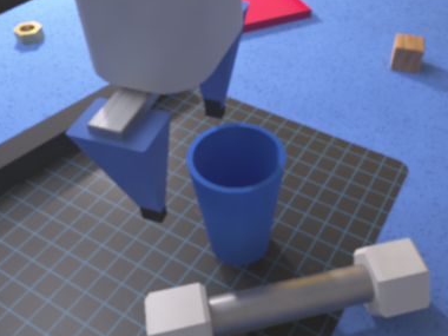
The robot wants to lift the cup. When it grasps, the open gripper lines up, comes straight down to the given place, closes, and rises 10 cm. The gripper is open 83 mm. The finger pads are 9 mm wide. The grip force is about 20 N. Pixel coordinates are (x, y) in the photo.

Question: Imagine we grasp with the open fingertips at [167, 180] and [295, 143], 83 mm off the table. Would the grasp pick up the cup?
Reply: Yes
